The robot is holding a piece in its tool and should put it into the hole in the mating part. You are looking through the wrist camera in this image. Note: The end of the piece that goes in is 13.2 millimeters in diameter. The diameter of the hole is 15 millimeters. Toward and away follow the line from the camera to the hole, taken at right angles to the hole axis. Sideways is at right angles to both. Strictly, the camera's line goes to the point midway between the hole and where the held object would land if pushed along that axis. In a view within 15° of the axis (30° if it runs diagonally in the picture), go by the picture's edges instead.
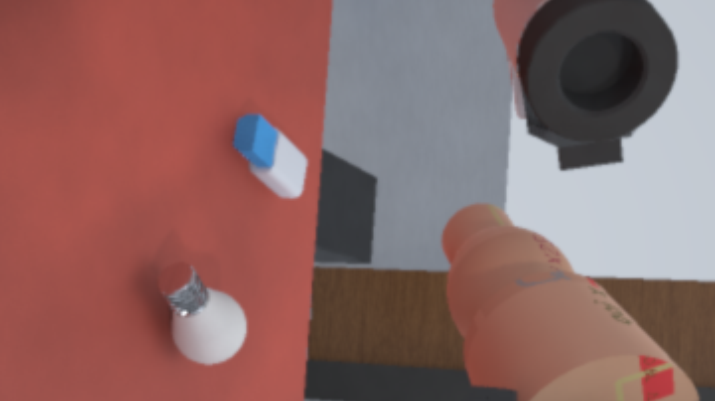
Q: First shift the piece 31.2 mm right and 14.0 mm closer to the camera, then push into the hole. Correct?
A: Not yet. Tilt the piece's back end 9° left, pivoting on its leading end. Then make that move, and slide it straight in.
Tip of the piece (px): [475, 234]
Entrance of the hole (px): [602, 74]
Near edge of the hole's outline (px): [589, 38]
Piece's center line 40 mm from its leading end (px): [555, 364]
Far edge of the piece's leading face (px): [487, 259]
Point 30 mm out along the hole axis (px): [651, 156]
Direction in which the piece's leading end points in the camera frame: [-0.23, -0.52, 0.82]
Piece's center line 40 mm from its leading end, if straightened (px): [515, 379]
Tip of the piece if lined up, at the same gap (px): [618, 101]
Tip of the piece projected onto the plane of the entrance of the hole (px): [467, 203]
